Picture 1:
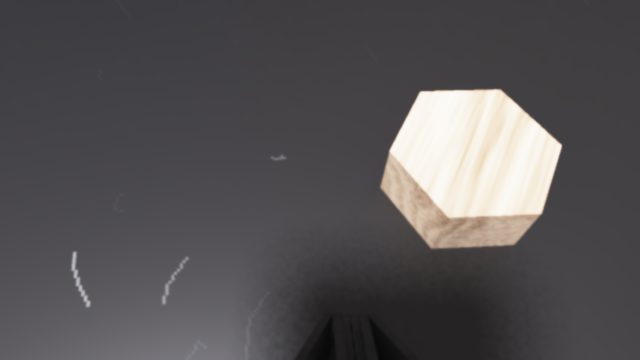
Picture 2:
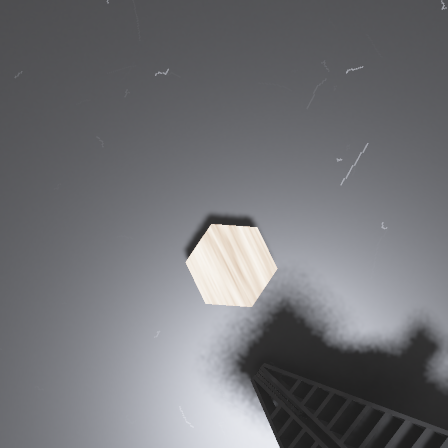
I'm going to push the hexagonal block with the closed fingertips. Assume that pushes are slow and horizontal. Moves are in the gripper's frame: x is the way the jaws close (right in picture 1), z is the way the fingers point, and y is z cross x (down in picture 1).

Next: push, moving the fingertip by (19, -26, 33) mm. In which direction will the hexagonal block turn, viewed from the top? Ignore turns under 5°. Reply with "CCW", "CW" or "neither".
CW
